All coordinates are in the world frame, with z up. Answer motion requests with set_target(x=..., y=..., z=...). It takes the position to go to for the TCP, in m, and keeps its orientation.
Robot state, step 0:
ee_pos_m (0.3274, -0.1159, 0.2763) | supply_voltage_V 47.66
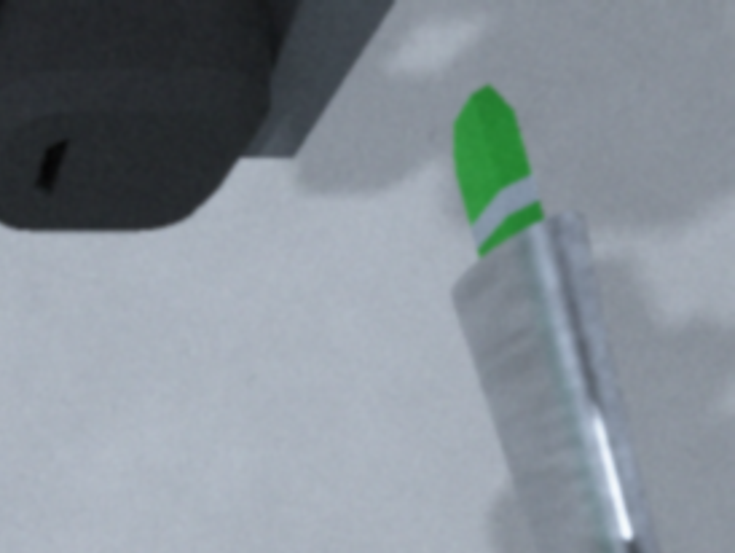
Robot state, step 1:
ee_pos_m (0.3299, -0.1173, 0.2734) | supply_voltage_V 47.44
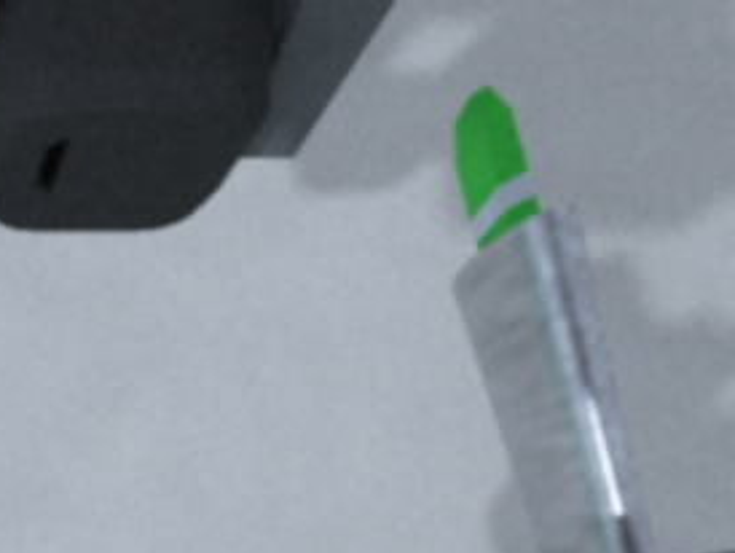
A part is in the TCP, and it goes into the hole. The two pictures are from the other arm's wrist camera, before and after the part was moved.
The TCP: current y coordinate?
-0.1173 m
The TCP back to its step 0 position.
set_target(x=0.3274, y=-0.1159, z=0.2763)
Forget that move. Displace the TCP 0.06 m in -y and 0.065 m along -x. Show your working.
Now at (0.3299, -0.1173, 0.2734)
Move by (-0.0650, -0.0600, 0.0000)
x: 0.3299 - 0.0650 = 0.2649
y: -0.1173 - 0.0600 = -0.1773
z: 0.2734 + 0.0000 = 0.2734
=> set_target(x=0.2649, y=-0.1773, z=0.2734)
